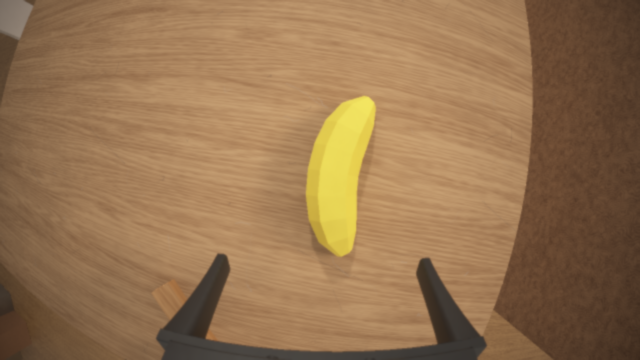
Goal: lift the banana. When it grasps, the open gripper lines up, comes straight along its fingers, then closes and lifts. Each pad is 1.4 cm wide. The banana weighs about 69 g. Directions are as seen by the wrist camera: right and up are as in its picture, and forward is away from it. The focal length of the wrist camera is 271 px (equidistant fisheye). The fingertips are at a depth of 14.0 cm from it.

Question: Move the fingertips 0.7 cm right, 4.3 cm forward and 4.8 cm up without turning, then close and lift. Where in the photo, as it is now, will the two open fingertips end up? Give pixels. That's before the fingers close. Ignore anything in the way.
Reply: [255, 176] and [407, 179]

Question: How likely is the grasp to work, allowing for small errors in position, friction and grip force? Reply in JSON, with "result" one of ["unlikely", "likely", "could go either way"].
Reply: {"result": "could go either way"}

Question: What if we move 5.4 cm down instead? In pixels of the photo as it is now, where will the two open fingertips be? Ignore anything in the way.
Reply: [237, 342] and [408, 345]

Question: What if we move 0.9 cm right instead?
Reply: [244, 263] and [432, 264]
